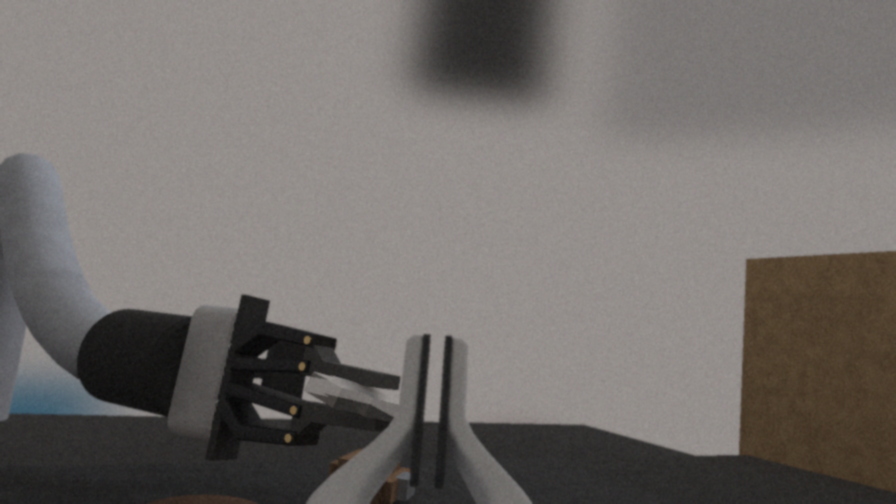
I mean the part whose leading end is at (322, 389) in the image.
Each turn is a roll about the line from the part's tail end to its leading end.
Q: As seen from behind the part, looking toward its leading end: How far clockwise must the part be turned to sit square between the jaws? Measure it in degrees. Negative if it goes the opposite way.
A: 15
